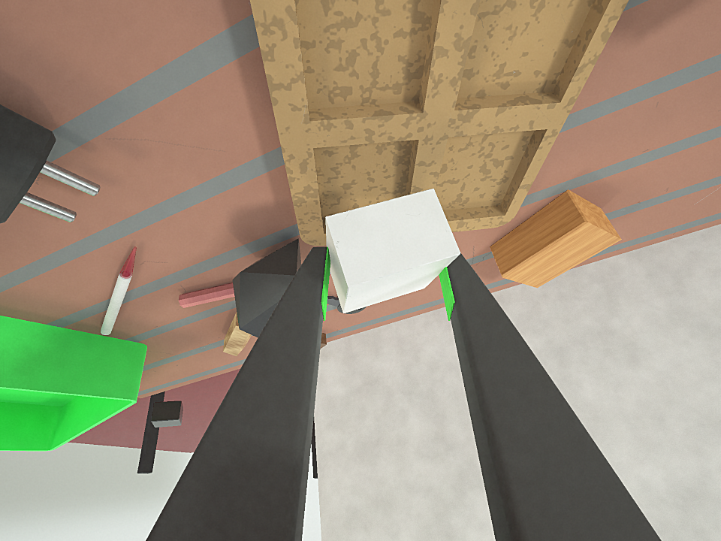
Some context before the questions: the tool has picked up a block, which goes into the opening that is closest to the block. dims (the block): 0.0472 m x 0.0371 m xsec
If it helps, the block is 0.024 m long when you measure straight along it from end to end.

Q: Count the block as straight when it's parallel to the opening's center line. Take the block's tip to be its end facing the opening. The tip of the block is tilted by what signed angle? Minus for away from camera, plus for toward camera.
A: +19.0°
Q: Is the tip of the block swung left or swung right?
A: It's swung left.
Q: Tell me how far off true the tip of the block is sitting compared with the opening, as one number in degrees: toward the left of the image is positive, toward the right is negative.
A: 8.1°
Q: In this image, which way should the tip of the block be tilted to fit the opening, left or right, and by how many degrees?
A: Right, 8.1 degrees
